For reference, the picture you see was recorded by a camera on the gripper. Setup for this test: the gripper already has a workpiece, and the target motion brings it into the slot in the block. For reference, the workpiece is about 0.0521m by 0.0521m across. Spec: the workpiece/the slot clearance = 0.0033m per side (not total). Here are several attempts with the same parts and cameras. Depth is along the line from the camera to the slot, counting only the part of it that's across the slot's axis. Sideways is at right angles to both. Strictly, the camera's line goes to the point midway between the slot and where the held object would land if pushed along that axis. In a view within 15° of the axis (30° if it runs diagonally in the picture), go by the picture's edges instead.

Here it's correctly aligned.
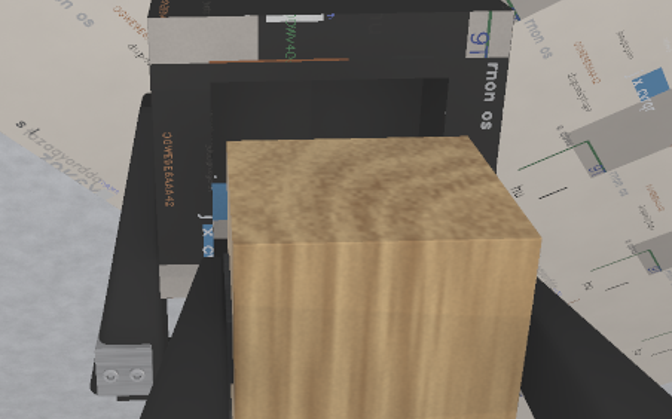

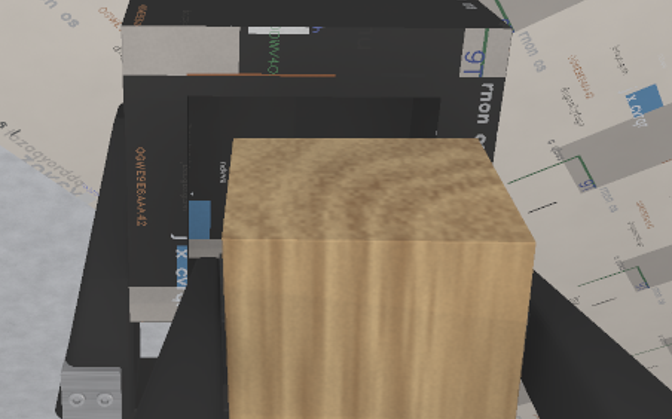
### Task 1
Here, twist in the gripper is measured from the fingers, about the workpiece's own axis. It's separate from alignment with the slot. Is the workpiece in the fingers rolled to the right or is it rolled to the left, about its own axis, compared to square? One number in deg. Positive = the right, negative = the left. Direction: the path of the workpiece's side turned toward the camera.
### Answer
-1
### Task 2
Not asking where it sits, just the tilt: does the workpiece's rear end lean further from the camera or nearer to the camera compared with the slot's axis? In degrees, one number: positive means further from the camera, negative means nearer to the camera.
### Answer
-1
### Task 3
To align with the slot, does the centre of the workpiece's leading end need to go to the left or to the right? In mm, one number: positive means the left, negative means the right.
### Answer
+7.8

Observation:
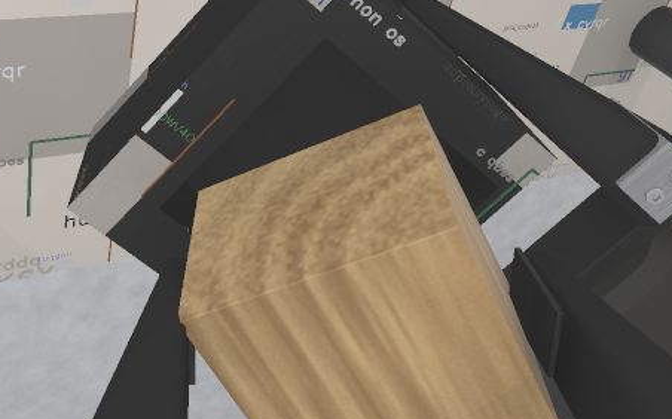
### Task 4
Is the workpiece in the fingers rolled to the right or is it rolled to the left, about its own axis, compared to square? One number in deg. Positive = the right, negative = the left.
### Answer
-28
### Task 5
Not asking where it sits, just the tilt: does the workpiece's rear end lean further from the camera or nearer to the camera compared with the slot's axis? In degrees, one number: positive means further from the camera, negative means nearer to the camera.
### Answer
+5
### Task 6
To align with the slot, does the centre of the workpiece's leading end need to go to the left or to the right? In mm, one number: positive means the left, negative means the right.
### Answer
+3.2

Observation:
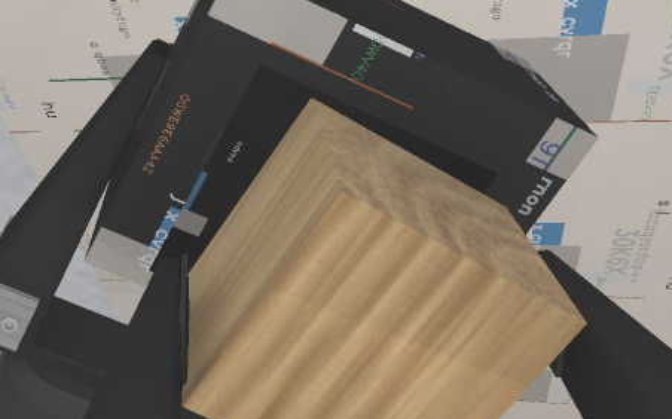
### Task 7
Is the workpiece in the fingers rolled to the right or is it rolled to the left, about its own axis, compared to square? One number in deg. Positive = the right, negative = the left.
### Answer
+32
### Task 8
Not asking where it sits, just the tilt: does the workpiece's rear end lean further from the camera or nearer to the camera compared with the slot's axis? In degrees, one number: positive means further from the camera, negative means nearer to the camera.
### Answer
-1
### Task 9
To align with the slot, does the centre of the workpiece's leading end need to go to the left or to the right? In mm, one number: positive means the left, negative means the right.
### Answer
+5.1

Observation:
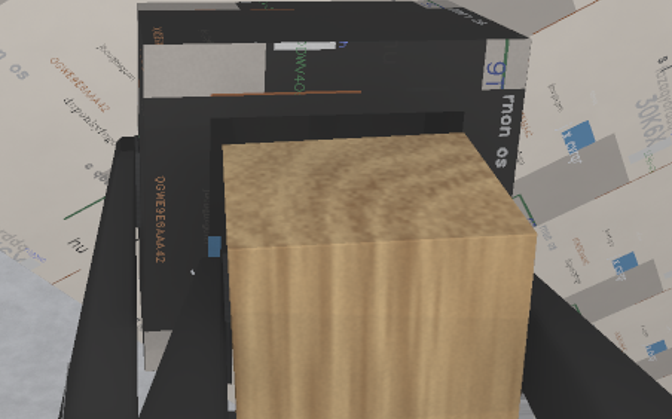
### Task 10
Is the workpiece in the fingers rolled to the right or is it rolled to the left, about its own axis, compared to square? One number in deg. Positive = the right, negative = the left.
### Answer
-2
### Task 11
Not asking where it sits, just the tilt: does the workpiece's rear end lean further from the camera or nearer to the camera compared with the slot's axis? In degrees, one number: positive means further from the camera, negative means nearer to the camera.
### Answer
+1
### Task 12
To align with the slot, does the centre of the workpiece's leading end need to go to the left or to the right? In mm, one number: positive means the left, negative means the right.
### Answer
+0.9

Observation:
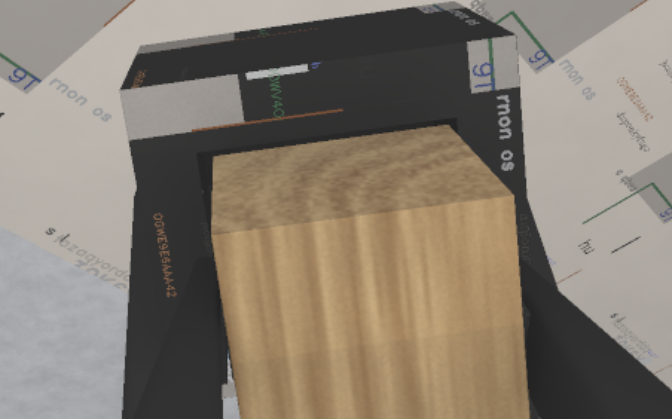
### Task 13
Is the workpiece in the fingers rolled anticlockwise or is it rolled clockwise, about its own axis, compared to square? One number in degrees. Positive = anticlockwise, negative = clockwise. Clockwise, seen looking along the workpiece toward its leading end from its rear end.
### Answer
+7
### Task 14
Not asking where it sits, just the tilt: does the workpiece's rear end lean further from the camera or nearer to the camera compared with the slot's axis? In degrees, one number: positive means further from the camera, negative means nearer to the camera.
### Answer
0
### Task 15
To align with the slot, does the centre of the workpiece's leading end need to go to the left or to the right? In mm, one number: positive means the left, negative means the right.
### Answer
+1.1
